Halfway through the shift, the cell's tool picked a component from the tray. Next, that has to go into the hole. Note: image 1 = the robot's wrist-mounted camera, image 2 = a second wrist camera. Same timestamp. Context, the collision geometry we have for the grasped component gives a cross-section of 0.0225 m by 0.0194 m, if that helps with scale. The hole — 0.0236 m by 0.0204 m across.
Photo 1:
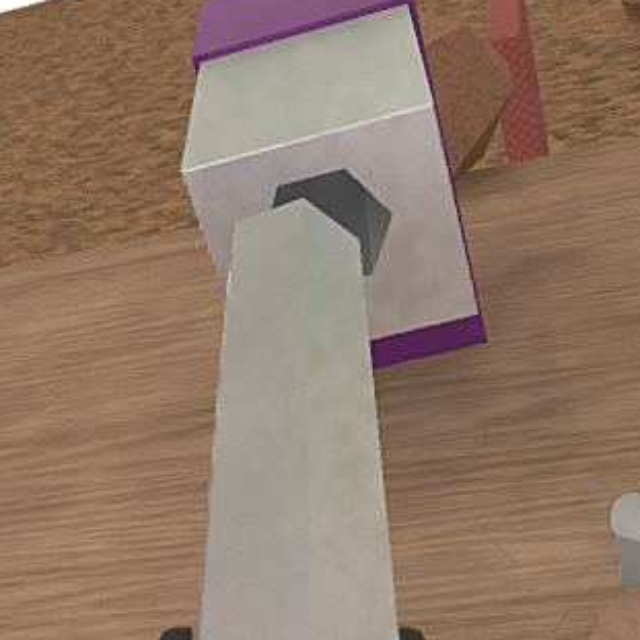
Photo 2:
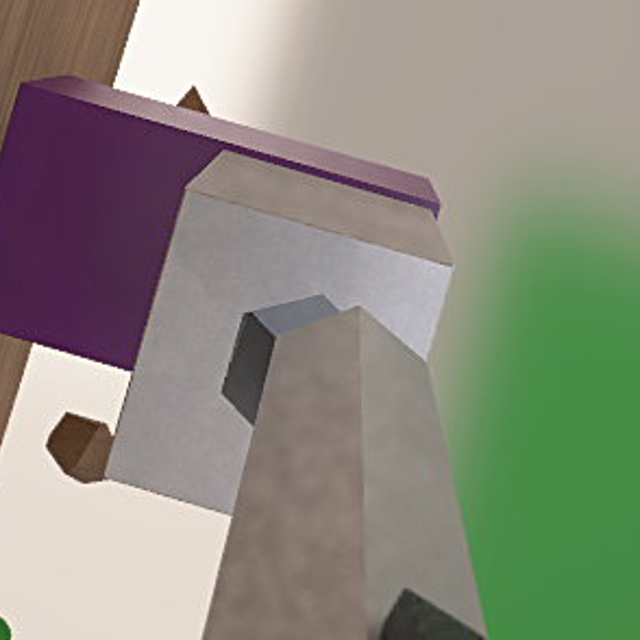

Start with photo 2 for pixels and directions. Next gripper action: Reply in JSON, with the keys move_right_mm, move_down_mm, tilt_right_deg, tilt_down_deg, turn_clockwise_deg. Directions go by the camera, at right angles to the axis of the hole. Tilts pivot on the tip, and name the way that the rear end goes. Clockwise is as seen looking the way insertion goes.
{"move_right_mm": -6.4, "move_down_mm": 3.0, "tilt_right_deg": 0, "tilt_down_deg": 0, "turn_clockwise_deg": 6}
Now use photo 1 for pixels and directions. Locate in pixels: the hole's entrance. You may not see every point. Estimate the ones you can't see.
[326, 231]
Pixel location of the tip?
[292, 263]
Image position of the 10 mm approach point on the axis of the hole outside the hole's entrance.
[327, 256]
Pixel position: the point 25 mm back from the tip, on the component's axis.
[292, 341]
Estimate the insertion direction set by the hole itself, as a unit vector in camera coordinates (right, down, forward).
[0.00, -0.60, 0.80]
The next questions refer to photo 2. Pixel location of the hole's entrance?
[300, 373]
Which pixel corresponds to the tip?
[344, 392]
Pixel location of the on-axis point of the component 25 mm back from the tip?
[342, 455]
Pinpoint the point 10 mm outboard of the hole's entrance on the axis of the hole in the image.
[297, 392]
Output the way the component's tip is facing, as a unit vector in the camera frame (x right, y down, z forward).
[0.03, 0.03, 1.00]
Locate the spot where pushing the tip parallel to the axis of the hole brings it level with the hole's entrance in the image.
[345, 352]
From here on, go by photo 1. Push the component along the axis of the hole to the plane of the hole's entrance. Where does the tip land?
[292, 210]
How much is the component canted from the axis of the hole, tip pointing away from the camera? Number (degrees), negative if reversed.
0
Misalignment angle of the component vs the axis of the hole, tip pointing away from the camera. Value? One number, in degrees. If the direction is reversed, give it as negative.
0
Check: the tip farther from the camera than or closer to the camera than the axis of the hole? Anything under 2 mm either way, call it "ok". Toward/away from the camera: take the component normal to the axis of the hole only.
Closer
